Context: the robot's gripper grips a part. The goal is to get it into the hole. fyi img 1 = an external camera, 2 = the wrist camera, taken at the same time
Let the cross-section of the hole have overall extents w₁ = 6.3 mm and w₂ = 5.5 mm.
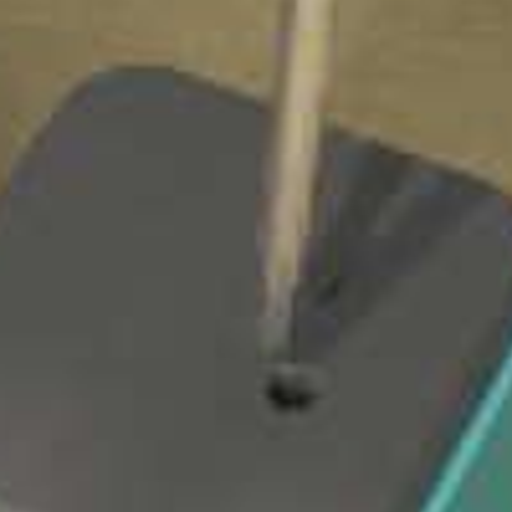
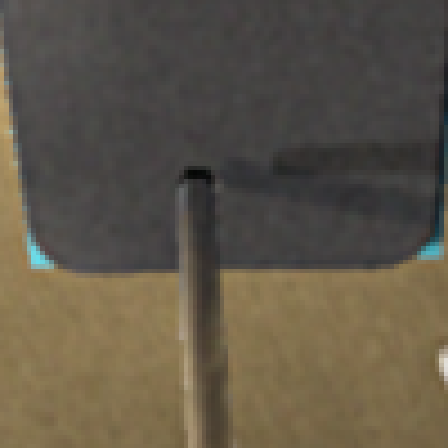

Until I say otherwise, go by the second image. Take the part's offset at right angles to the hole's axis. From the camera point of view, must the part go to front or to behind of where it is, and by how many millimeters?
To behind, 2.7 mm

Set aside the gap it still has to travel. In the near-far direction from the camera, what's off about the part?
It's too near the camera.

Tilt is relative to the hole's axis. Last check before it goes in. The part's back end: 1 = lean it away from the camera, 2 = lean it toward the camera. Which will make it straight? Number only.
2

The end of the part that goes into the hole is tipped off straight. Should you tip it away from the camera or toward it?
away

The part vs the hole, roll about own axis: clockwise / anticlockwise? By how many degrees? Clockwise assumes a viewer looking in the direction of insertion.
0°
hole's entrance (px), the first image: (292, 387)
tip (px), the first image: (271, 333)
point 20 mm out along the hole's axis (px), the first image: (290, 270)
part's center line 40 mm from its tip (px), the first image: (300, 77)
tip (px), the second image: (195, 191)
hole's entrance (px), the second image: (199, 183)
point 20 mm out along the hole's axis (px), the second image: (191, 243)
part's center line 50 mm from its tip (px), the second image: (208, 394)
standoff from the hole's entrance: 8.1 mm
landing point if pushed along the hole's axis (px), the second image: (198, 168)
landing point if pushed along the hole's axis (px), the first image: (272, 379)

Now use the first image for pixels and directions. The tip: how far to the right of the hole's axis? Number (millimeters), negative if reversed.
-2.4

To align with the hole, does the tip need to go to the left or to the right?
right

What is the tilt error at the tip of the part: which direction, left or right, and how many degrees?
Left, 6°

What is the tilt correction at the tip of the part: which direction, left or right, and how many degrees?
Right, 6°

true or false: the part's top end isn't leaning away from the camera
false

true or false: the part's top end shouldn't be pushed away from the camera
true
